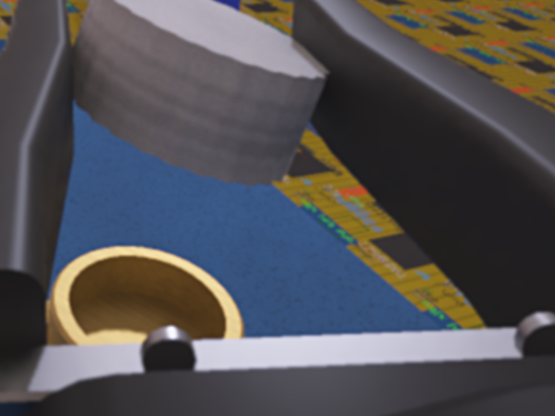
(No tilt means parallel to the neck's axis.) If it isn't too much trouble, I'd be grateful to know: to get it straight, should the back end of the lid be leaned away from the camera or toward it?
Toward
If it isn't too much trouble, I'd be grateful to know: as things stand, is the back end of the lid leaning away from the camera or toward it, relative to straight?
Away
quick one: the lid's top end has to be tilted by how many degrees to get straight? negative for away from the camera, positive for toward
+7°
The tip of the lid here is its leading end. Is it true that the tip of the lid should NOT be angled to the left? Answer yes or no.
yes
